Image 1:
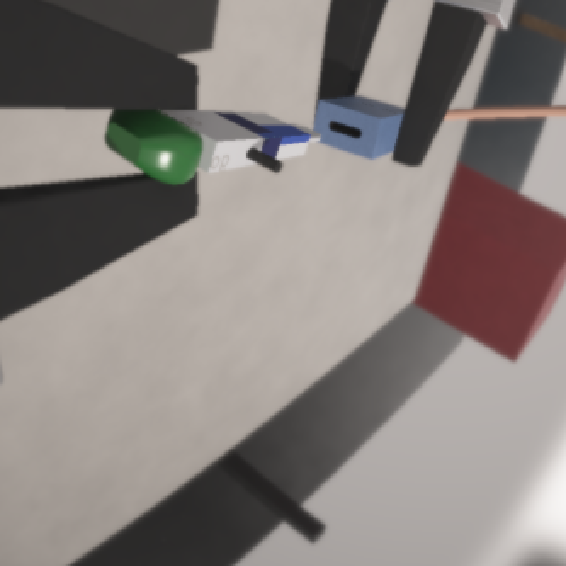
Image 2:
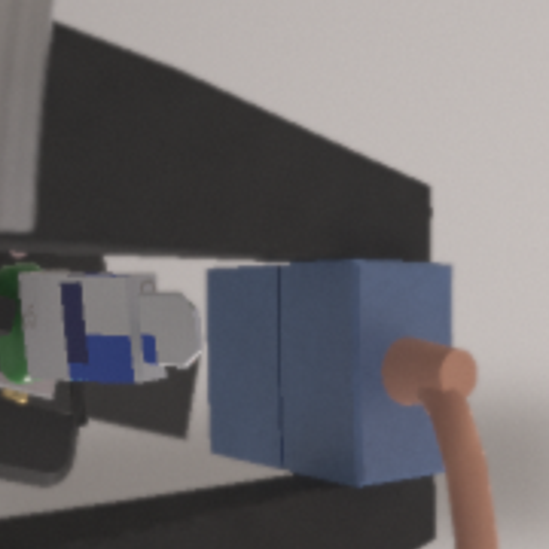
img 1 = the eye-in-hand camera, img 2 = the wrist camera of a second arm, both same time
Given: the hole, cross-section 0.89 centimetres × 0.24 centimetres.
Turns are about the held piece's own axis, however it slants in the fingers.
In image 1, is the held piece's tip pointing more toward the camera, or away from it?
away
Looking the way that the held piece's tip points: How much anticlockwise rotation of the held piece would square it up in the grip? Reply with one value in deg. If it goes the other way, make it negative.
20.7
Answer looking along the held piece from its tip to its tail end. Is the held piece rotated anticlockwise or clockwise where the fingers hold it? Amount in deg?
anticlockwise, 20.7°
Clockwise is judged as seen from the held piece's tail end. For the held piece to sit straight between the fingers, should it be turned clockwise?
no
